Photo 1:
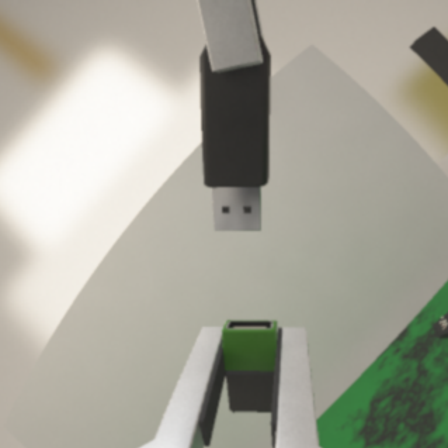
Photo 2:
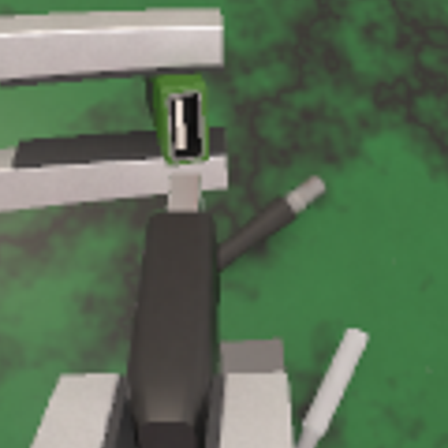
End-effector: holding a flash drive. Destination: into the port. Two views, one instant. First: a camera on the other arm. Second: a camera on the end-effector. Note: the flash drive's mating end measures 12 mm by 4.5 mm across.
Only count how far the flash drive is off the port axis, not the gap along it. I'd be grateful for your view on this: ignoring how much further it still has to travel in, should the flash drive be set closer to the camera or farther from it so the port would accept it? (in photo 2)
farther
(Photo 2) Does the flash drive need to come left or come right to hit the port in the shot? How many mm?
Right, 3.8 mm
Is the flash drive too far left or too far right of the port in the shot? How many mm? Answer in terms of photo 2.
Left, 3.8 mm
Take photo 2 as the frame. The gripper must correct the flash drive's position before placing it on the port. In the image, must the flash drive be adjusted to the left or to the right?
To the right
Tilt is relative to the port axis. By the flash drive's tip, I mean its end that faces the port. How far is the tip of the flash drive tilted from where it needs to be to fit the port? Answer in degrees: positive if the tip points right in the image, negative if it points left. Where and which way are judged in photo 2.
+12.6°
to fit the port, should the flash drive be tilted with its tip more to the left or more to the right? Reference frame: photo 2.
left
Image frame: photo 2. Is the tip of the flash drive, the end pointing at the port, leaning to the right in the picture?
Yes
